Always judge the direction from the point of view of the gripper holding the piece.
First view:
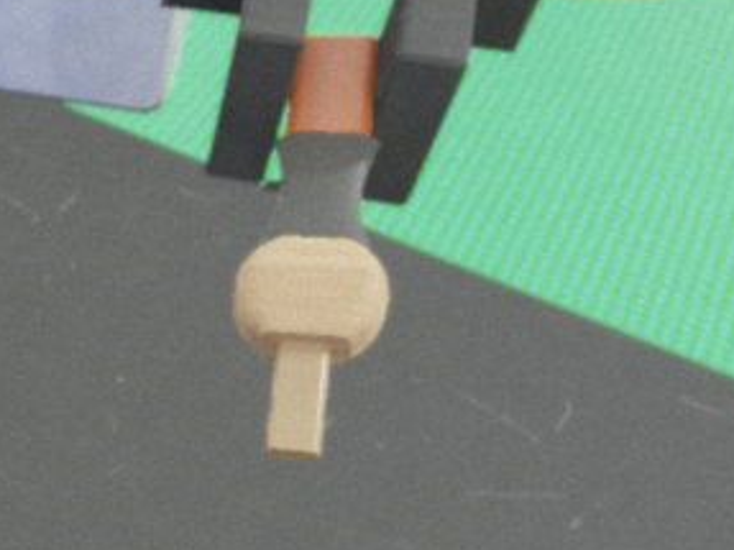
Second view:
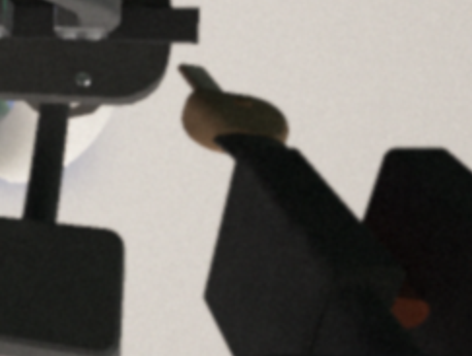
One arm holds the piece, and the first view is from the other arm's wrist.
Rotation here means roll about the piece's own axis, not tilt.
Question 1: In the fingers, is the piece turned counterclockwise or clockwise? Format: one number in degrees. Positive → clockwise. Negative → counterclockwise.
8
